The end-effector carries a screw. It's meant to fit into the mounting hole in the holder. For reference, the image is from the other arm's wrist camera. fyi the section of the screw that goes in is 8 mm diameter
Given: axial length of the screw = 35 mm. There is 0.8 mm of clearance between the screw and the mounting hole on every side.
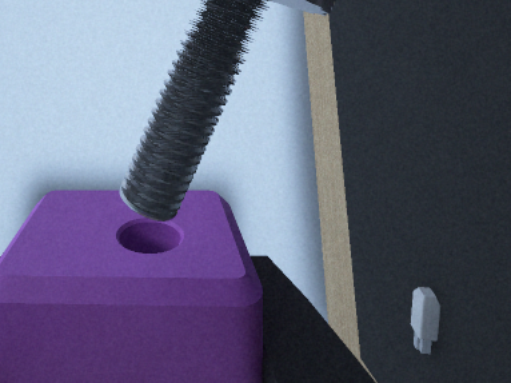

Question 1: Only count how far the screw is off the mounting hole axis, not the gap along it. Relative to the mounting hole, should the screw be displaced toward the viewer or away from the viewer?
Away from the viewer
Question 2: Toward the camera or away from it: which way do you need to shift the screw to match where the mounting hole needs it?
Away
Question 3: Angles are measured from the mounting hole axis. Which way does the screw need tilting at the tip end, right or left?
Right
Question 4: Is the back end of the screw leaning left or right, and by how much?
Right, 23°
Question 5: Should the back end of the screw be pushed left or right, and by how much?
Left, 23°
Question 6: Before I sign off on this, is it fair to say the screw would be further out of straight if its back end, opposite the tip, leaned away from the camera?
No
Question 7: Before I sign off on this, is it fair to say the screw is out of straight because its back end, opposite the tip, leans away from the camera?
No
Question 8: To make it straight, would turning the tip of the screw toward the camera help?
Yes
